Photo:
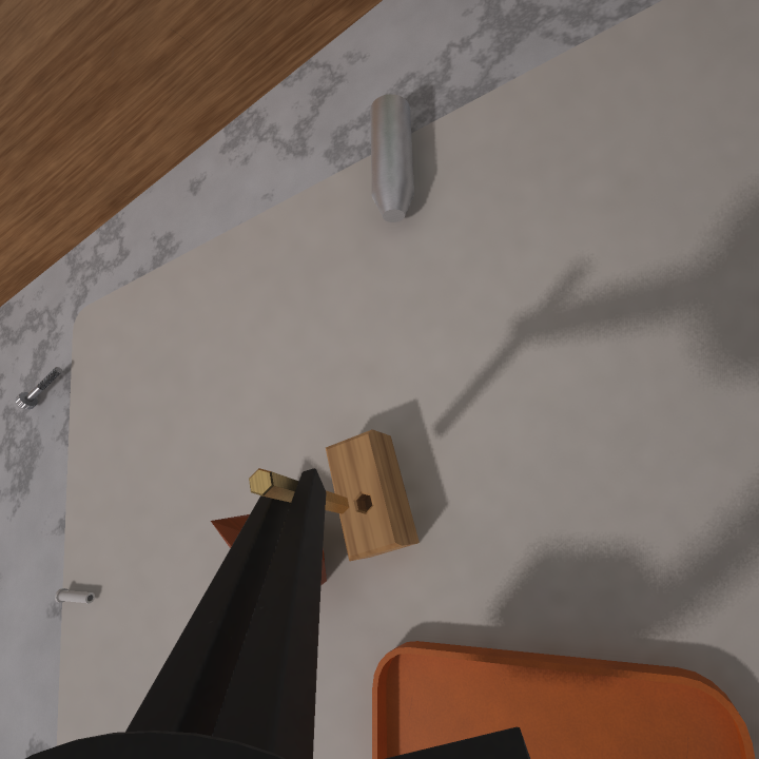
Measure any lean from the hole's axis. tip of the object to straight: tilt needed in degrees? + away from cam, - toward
-13°
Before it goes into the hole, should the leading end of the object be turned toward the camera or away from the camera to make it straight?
toward
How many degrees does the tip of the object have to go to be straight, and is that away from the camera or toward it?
13°, toward the camera
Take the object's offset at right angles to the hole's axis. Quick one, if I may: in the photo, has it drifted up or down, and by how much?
Down, 1 mm
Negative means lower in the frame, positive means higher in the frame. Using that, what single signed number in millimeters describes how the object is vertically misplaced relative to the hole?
-1 mm
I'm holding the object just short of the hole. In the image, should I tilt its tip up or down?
Up
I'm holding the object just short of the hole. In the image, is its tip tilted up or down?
Down
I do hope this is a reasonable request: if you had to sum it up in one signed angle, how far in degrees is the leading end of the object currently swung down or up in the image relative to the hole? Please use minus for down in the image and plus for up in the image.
-4°
